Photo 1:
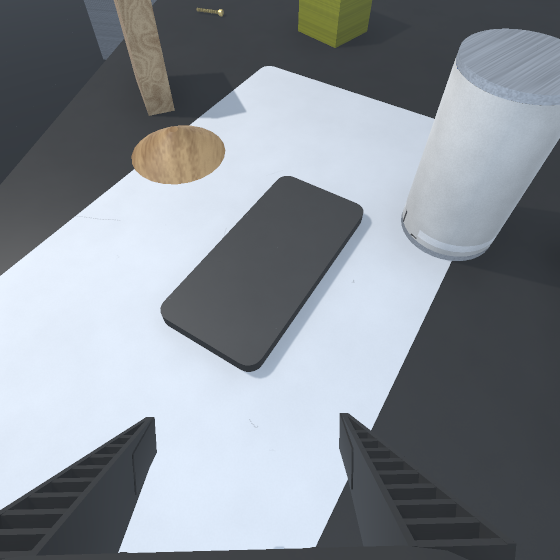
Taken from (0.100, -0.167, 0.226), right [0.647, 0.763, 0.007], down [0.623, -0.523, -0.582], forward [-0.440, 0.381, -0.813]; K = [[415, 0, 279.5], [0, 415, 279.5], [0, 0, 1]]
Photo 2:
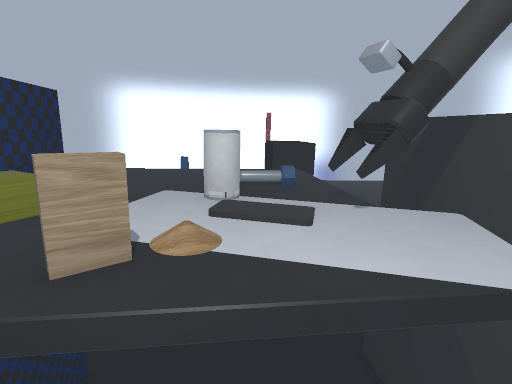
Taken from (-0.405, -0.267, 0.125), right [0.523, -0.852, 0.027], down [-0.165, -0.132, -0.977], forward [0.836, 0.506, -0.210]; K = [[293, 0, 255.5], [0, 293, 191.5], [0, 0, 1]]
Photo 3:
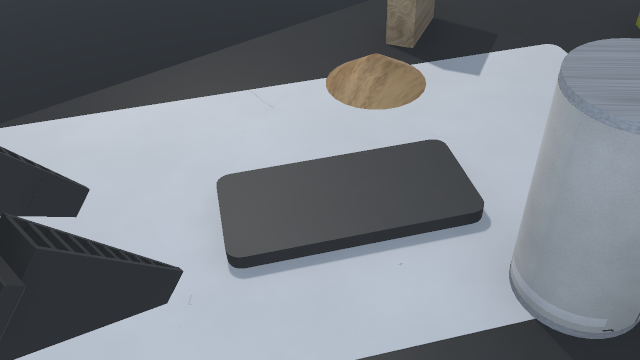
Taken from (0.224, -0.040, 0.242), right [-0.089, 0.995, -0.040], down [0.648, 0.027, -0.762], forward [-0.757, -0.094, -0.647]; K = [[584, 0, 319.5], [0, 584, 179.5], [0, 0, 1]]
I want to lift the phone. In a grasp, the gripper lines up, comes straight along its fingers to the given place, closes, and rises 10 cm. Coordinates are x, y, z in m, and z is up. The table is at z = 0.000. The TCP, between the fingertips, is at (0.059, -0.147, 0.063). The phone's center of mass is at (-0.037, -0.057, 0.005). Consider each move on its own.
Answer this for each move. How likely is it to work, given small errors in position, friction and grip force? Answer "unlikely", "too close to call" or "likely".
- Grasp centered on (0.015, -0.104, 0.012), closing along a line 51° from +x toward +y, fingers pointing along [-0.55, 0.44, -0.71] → unlikely
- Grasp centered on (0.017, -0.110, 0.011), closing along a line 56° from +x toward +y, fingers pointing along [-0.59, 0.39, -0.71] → unlikely
